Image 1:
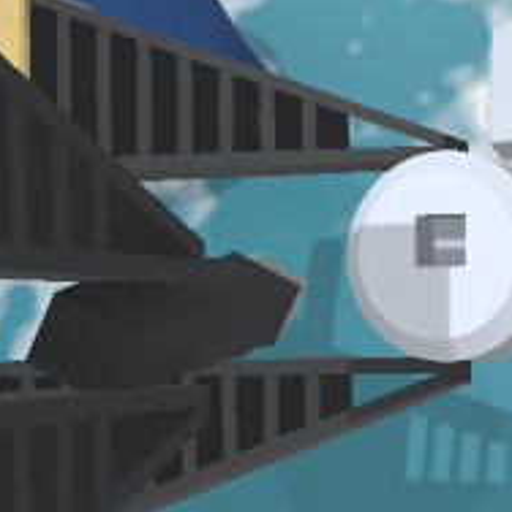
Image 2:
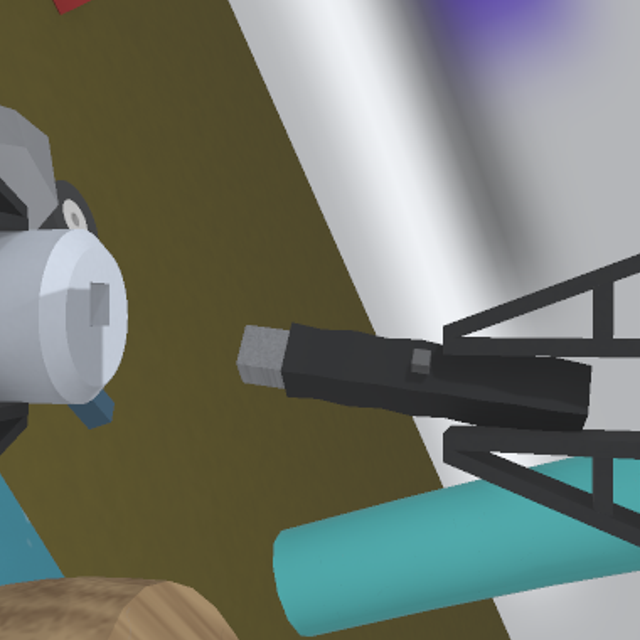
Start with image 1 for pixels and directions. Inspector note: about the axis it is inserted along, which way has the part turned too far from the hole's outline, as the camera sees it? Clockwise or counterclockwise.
clockwise

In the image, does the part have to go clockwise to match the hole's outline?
No.

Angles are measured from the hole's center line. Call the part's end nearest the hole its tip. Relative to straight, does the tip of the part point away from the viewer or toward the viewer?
away

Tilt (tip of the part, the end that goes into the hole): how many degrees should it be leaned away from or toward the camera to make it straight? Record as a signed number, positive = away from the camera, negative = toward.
-5°

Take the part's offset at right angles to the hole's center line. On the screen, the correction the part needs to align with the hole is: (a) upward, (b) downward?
(a) upward

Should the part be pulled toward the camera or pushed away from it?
pulled

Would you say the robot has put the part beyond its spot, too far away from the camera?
Yes

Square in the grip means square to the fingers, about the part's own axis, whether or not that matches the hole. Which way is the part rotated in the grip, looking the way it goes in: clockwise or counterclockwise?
clockwise

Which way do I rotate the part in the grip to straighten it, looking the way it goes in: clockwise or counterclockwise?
counterclockwise

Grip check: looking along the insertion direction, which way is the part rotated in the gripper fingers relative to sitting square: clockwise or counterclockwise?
Clockwise

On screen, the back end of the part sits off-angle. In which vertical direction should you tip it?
Up

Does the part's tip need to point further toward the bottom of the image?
Yes

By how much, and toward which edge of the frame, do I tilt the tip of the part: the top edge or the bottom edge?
7° toward the bottom edge
